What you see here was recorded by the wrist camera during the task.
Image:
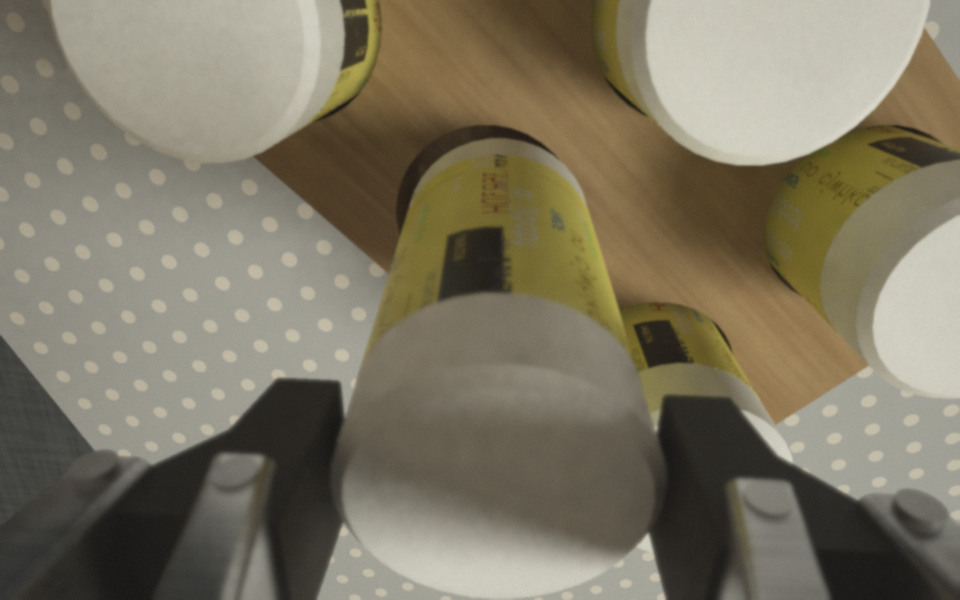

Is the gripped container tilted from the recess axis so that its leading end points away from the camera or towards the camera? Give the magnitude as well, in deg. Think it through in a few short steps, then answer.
If it were straight, the gripped container would be seen about 19° from end-on
It's seen about 25° from end-on
Its tail end leans 25 - 19 = 6° away from the camera, so its leading end points towards the camera
Answer: Towards, 6°
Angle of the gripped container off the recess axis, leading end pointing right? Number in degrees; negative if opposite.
-2
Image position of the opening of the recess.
(486, 217)
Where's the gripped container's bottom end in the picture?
(497, 223)
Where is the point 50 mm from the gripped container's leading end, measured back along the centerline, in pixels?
(497, 340)
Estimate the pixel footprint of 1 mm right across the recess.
3.9
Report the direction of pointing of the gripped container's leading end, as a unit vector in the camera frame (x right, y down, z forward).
[0.03, -0.53, 0.85]
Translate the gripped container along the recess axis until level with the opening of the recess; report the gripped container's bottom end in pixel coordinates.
(498, 217)
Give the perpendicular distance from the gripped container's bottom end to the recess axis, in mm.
3.0 mm
